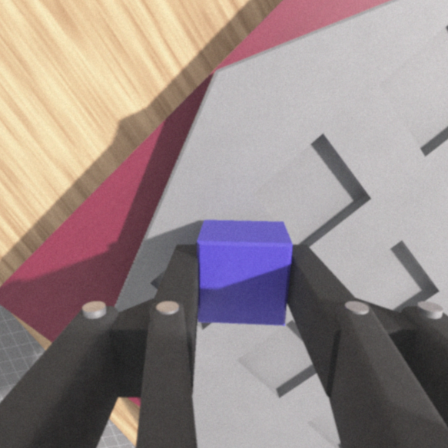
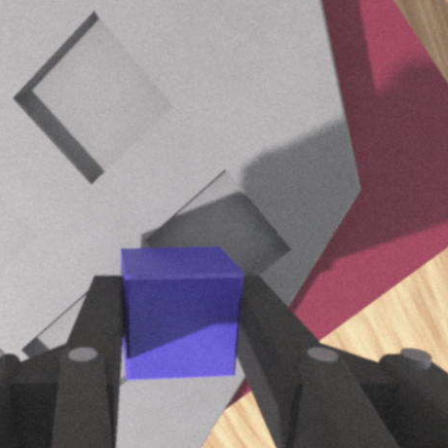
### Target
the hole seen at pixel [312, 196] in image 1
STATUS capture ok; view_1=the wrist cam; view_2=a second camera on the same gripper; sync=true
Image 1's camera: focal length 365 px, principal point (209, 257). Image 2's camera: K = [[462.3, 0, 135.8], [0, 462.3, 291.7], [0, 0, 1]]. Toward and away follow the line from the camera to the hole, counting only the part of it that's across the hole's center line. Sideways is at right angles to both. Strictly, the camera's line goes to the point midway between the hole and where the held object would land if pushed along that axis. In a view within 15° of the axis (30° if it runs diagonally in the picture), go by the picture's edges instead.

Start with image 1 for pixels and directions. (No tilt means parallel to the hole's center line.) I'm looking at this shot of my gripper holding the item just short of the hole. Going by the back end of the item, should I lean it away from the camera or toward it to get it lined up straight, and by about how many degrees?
Away from the camera, 5°

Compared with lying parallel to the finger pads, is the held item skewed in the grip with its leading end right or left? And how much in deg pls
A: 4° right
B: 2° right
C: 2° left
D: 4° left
A

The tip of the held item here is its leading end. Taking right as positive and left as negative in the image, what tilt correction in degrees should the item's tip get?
-4°

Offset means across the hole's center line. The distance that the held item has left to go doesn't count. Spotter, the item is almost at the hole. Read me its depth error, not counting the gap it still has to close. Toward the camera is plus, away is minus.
-4.6 mm

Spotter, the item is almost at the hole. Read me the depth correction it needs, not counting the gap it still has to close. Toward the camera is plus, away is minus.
+4.6 mm
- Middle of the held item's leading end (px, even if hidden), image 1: (242, 256)
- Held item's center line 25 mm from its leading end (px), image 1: (242, 286)
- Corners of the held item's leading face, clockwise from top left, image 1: (207, 221), (280, 223), (275, 289), (207, 286)
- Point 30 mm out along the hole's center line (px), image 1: (343, 223)
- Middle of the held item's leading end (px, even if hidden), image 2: (168, 292)
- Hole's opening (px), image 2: (88, 353)
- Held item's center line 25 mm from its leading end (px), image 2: (183, 329)
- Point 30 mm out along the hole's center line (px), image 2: (73, 405)
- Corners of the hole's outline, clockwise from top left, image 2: (20, 349), (89, 289), (156, 357), (87, 412)
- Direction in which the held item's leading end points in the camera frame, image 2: [-0.08, -0.35, 0.93]
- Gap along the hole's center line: 3.4 mm
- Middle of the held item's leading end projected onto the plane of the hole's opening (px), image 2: (168, 289)
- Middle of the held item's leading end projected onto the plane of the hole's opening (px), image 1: (241, 252)

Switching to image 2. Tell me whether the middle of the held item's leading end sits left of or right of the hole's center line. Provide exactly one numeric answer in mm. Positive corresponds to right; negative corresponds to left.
21.7

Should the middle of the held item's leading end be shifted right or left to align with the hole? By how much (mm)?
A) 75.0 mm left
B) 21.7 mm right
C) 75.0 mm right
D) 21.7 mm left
D
